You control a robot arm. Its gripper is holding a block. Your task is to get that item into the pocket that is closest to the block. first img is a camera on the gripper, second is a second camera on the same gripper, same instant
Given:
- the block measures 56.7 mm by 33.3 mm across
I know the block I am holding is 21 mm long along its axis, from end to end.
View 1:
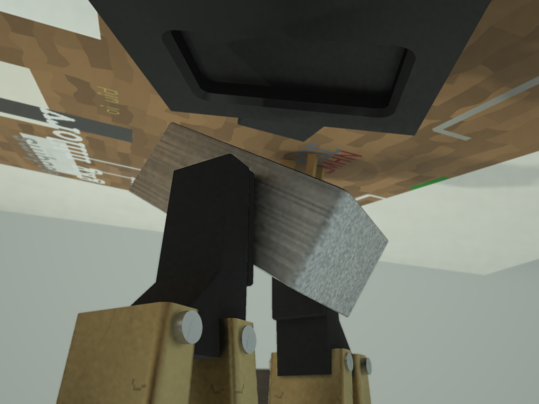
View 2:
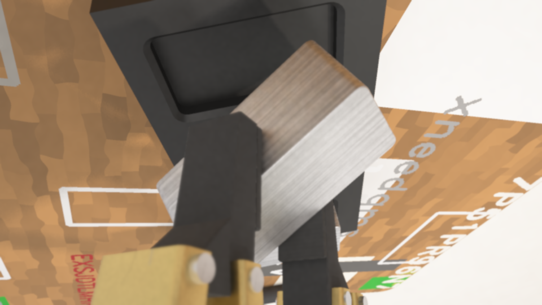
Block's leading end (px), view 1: [275, 179]
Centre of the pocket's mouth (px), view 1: [287, 79]
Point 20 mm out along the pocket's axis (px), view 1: [276, 147]
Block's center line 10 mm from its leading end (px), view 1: [256, 213]
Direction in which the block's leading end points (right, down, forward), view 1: [0.50, -0.86, 0.12]
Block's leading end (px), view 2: [260, 139]
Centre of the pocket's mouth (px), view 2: [251, 69]
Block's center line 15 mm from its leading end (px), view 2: [287, 174]
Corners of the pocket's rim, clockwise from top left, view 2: [146, 44], [338, 6], [337, 89], [181, 120]
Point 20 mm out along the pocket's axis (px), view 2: [260, 113]
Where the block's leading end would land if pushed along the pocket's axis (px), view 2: [248, 72]
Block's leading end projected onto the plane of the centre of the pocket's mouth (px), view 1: [291, 77]
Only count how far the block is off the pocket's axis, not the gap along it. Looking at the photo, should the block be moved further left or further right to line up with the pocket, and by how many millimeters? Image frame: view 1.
Further left, 1.1 mm
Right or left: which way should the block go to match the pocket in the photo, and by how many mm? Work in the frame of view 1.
Left, 1.1 mm
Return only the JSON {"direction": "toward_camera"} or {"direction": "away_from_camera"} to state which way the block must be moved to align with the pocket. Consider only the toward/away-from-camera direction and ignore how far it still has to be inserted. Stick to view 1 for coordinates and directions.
{"direction": "away_from_camera"}
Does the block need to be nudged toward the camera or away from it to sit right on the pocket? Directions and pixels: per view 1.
Away from it
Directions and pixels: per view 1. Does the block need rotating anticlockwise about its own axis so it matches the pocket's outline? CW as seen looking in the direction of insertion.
No
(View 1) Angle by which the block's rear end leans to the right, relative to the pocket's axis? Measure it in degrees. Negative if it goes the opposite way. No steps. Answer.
-21
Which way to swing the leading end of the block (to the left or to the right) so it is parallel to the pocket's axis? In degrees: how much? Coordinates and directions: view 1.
Left, 21°
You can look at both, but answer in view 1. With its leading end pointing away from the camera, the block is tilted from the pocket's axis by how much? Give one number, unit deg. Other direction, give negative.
-5
